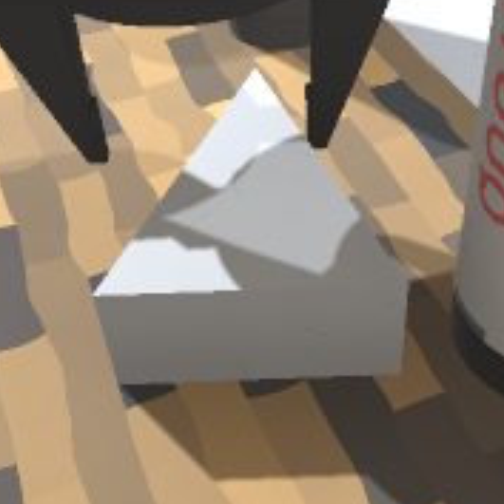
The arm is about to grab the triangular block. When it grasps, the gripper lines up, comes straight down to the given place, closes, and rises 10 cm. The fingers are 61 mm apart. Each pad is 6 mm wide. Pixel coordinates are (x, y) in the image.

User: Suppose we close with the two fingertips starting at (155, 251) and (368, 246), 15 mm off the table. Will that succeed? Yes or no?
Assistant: Yes
